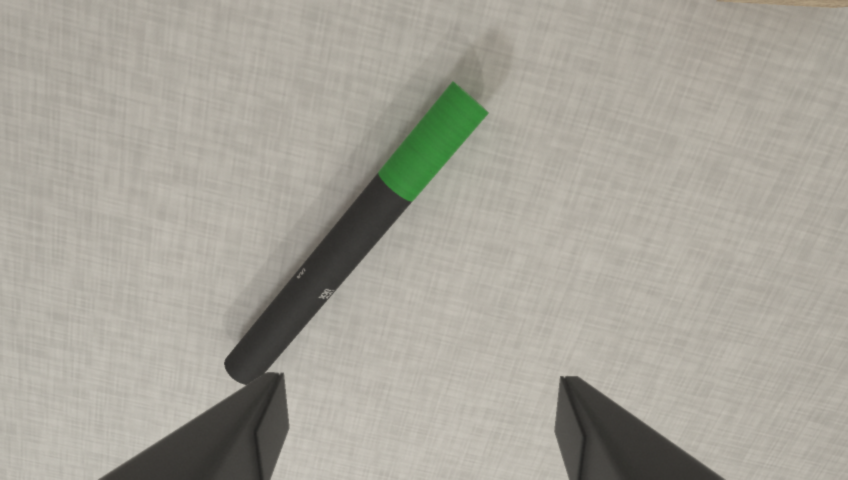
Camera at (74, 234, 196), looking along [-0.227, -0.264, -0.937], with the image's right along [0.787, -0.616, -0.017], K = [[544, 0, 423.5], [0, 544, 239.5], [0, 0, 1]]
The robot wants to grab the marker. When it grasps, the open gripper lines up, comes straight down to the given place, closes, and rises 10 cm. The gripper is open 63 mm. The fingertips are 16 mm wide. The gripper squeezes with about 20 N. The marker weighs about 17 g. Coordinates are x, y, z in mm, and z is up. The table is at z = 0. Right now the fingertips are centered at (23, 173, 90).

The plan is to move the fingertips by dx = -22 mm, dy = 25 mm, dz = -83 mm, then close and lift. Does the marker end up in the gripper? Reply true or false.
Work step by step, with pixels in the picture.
Open fingertips: (255, 246) and (424, 248)
Their height above the table: 7 mm
Way in: clear.
The fingers overlap it by 9 mm from their tips.
Width at the pads: 32 mm
Once gripped, the pads press on it head-on.
Weight: about 17 g
Center of mass: (346, 245), 2 mm horizontally from the middle of where it's gripped
The pads can hold that.
Answer: true
